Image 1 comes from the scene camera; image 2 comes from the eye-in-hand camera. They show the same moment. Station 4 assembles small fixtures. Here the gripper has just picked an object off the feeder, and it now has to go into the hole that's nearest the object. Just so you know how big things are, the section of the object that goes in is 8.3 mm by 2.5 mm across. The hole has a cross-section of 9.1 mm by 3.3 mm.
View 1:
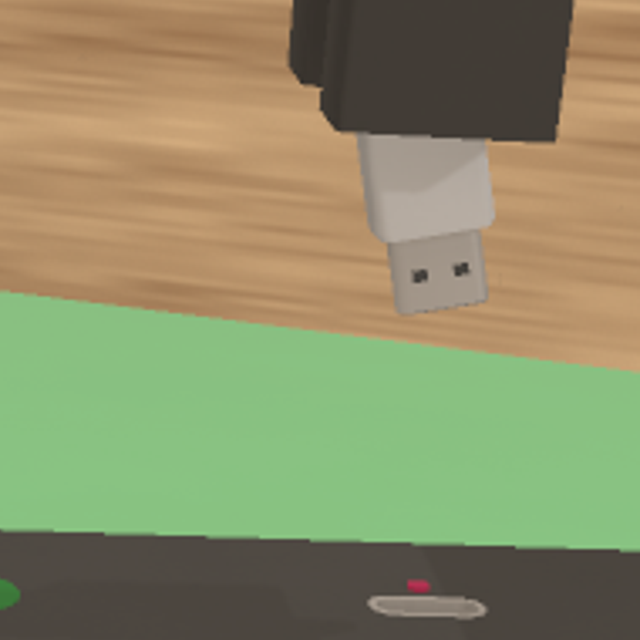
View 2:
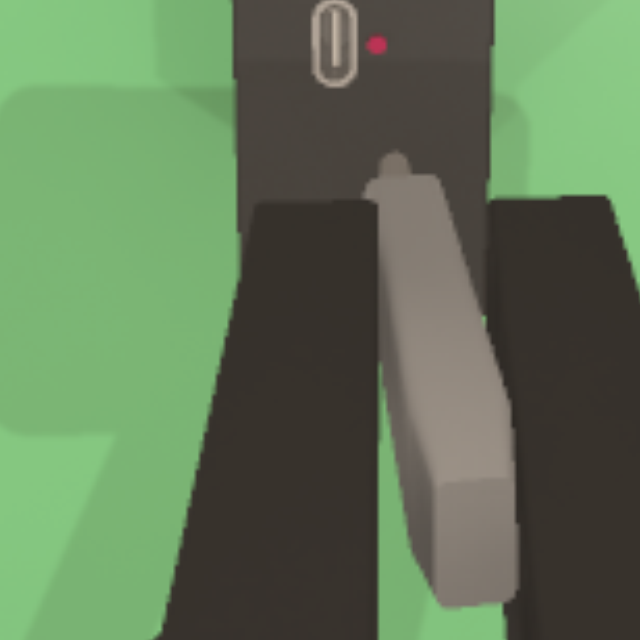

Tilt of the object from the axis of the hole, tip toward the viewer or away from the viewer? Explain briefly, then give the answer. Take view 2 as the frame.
If it were straight, the object would be seen about 36° from end-on
It's seen about 25° from end-on
Its tail end leans 36 - 25 = 11° toward the viewer, so its tip points away from the viewer
Answer: away
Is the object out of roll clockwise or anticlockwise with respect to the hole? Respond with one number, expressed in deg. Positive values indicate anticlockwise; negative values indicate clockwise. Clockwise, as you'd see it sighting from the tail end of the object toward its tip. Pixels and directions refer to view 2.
1
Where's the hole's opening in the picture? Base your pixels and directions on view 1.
(427, 606)
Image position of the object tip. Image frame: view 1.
(442, 307)
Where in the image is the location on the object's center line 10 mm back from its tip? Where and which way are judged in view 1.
(427, 195)
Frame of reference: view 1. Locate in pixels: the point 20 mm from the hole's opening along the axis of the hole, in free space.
(447, 388)
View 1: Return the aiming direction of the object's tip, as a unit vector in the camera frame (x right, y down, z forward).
[0.15, 0.97, 0.16]
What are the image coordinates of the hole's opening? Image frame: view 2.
(334, 43)
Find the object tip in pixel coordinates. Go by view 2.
(394, 196)
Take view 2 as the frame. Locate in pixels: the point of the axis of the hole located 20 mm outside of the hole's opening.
(328, 157)
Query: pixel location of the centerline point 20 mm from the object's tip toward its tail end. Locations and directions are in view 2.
(421, 312)
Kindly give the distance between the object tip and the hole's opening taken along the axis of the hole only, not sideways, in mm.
25.5
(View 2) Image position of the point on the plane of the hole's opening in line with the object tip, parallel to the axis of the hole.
(392, 44)
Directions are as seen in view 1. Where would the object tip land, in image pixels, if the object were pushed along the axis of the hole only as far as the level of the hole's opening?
(417, 582)
